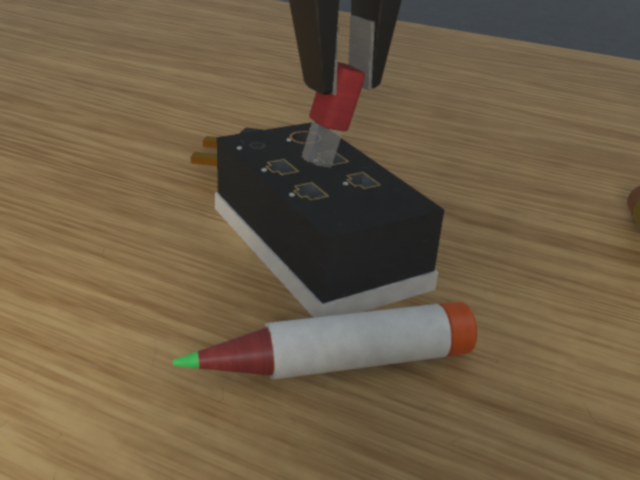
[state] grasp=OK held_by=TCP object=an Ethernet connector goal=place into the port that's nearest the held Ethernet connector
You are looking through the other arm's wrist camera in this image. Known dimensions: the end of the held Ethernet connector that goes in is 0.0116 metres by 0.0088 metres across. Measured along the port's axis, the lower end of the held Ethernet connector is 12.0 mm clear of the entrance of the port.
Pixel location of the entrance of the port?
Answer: (311, 191)

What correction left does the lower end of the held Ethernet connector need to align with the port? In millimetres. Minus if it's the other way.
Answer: 1.3

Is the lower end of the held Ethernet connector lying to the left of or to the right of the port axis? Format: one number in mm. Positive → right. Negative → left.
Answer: 1.3

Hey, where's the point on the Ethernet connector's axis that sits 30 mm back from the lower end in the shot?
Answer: (340, 85)

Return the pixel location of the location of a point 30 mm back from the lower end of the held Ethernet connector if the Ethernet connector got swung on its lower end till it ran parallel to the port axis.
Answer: (320, 85)

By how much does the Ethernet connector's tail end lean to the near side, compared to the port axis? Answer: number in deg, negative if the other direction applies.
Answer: -8.8

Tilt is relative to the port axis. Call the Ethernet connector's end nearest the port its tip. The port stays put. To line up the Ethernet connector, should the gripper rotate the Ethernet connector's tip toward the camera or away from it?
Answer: Rotate the tip 8.8° away from the camera.

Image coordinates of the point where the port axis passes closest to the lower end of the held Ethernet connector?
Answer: (312, 162)

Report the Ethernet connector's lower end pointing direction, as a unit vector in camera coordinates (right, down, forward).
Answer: [-0.29, 0.89, 0.36]

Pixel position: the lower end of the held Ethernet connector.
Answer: (316, 161)

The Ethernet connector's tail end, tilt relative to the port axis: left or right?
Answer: right

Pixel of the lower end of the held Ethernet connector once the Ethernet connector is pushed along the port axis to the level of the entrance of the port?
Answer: (314, 189)

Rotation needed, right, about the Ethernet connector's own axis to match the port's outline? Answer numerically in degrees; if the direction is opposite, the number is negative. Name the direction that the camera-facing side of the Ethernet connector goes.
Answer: 0.1

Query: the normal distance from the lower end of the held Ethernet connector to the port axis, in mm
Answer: 2.3 mm
